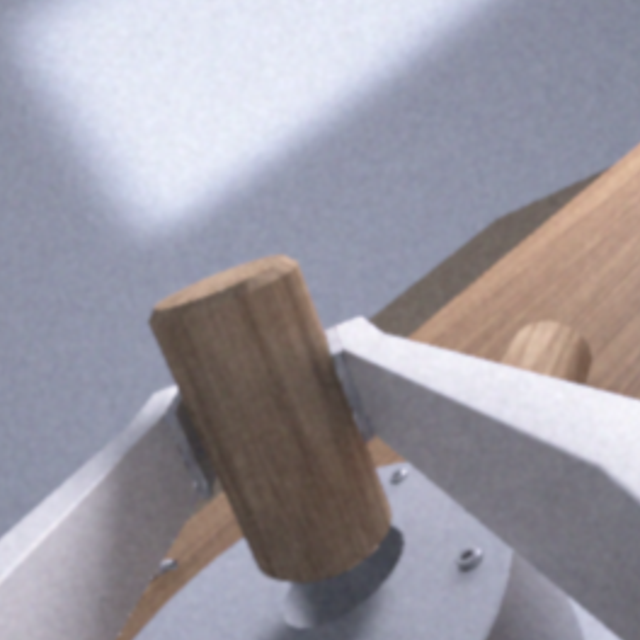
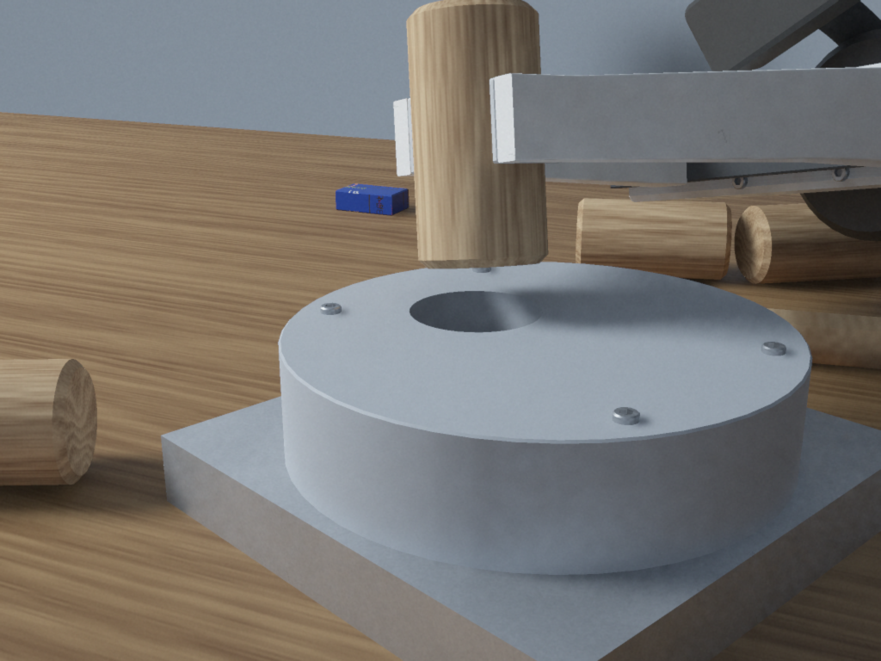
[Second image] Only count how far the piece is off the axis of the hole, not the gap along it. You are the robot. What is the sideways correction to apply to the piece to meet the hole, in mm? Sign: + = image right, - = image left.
-1.7 mm
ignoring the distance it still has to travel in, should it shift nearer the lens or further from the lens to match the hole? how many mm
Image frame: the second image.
nearer the lens, 3.7 mm
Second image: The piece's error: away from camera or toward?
Away from the camera.
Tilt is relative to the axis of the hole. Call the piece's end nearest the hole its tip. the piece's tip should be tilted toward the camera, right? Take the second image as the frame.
no
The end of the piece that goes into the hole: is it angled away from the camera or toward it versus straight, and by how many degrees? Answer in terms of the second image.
Toward the camera, 14°
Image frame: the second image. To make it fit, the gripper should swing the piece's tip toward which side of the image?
Left
